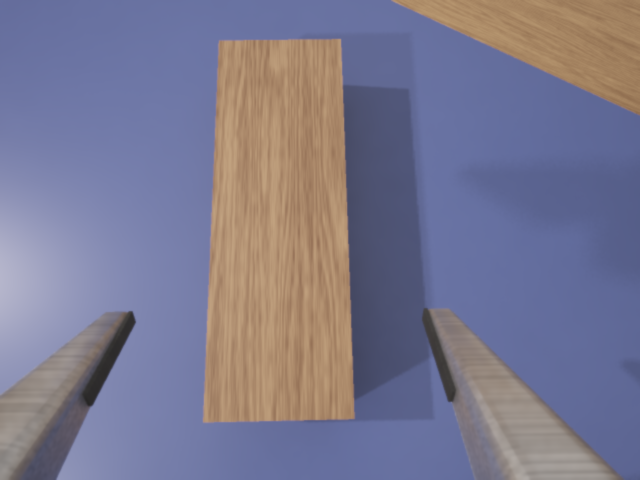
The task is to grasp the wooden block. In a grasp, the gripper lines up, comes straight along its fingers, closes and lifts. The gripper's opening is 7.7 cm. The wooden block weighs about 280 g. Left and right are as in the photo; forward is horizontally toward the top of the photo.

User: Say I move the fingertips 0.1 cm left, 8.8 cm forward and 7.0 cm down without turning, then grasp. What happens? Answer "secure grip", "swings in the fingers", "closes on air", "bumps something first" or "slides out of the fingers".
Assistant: closes on air

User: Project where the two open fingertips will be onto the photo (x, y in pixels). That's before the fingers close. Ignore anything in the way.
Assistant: [213, 137] and [373, 136]

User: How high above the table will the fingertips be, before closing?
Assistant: 4.3 cm

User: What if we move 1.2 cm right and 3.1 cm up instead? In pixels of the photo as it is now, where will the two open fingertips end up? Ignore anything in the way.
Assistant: [125, 308] and [520, 304]
